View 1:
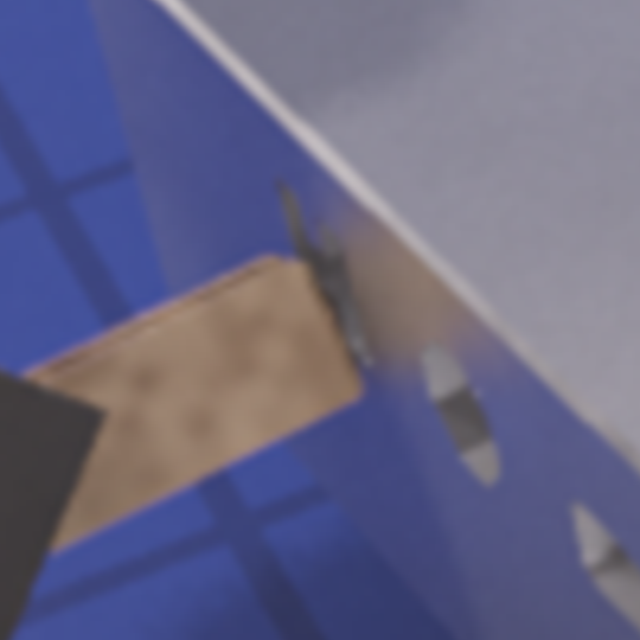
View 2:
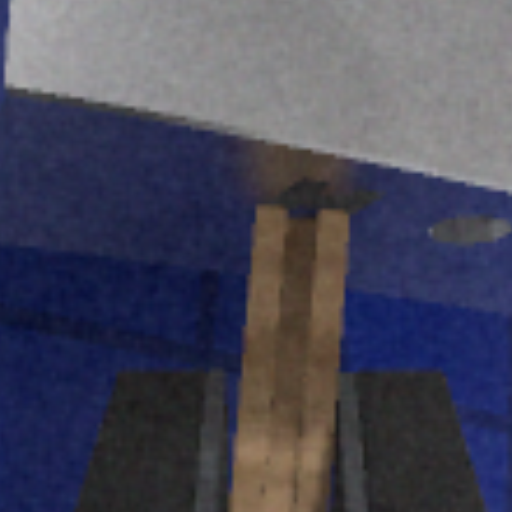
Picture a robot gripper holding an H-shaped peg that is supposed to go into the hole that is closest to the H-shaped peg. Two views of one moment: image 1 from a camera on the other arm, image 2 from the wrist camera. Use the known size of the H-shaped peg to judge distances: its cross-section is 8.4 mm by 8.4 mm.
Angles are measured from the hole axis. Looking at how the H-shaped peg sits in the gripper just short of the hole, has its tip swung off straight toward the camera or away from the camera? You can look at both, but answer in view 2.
Its tip has swung 2° toward the camera.
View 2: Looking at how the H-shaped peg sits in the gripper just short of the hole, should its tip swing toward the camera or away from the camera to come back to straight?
Its tip should swing 2° away from the camera.
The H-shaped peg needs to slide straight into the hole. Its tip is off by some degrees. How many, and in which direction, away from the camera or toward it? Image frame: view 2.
2 degrees, toward the camera.
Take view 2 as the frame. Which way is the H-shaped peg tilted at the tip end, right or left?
Right
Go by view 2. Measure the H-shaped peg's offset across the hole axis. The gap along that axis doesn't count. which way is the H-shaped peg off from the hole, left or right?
left
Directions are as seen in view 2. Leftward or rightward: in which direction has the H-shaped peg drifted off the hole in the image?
Leftward
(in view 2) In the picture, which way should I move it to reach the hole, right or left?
right
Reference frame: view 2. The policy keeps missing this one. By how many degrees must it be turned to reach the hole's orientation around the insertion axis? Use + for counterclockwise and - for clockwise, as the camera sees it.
-28°
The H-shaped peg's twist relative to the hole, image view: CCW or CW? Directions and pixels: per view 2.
CCW
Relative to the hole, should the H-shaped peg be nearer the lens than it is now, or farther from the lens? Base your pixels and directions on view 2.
Nearer
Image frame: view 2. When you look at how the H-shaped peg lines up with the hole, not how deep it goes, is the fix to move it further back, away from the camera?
No
